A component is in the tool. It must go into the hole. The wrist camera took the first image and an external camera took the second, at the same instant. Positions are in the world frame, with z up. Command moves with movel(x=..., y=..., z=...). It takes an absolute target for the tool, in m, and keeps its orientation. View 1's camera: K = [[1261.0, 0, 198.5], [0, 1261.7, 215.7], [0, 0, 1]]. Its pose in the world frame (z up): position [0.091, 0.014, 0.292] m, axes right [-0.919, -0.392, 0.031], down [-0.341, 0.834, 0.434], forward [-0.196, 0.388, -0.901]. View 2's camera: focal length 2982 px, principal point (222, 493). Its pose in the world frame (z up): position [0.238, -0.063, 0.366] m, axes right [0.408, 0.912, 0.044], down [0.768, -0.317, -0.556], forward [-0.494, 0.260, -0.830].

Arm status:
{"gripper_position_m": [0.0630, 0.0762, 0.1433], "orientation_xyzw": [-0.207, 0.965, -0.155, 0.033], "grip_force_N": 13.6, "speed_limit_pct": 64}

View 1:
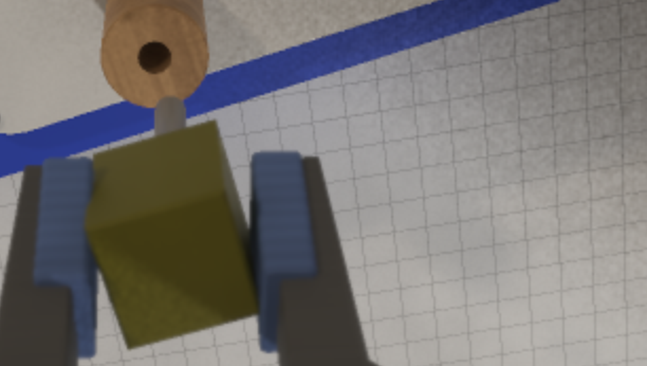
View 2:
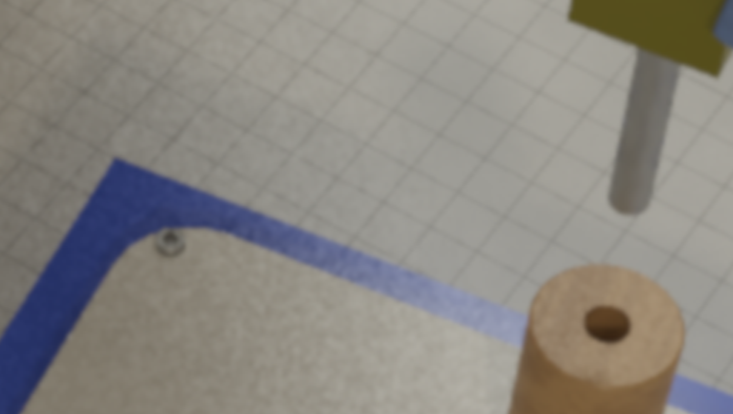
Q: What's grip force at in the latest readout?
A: 13.6 N

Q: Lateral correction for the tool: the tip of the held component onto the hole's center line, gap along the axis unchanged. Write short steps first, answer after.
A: Now at [0.0630, 0.0762, 0.1433]
Move by [0.0033, -0.0013, 0.0000]
x: 0.0630 + 0.0033 = 0.0663
y: 0.0762 - 0.0013 = 0.0749
z: 0.1433 + 0.0000 = 0.1433
Answer: movel(x=0.0663, y=0.0749, z=0.1433)
